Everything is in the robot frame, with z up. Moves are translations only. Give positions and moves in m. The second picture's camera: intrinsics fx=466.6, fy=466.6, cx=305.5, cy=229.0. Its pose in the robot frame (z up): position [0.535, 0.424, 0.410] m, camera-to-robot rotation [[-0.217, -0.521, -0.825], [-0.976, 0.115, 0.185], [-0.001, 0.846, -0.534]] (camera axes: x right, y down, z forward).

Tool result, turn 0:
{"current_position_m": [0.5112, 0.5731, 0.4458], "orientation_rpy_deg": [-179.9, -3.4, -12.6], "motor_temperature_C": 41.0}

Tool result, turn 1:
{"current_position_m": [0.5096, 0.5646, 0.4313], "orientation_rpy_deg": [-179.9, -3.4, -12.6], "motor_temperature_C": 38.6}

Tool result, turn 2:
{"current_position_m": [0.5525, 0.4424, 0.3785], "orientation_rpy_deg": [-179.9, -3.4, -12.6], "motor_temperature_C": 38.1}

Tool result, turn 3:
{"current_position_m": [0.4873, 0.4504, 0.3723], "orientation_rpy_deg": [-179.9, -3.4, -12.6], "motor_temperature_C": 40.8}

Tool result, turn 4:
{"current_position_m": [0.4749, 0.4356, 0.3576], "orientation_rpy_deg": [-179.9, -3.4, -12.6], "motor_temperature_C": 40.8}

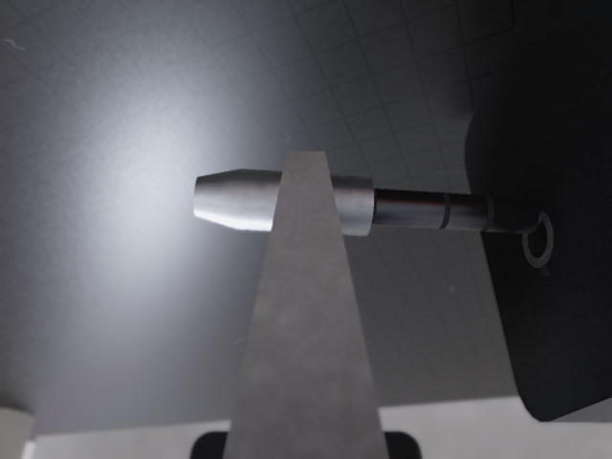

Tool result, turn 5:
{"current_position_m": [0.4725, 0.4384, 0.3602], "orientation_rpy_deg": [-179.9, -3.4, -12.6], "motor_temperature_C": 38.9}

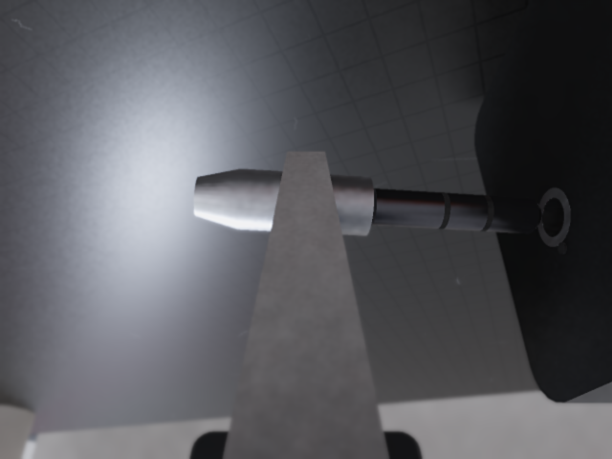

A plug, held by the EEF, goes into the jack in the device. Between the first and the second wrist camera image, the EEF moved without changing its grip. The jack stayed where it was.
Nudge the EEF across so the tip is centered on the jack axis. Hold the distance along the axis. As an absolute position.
[0.4723, 0.4384, 0.3603]
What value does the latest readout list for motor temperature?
38.9 C
